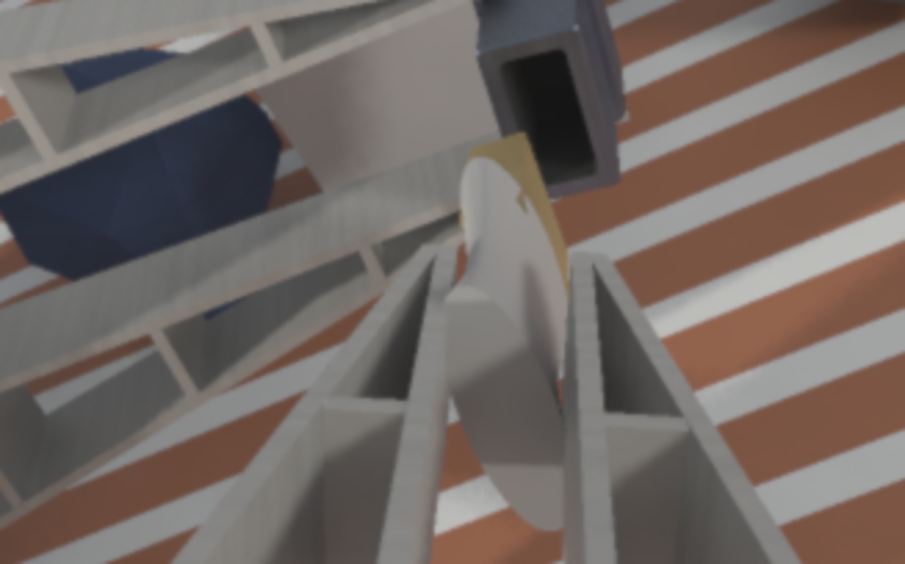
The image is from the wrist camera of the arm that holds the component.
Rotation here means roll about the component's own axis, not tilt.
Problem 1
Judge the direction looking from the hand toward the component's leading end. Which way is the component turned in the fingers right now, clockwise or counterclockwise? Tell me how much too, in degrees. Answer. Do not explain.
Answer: counterclockwise, 22°
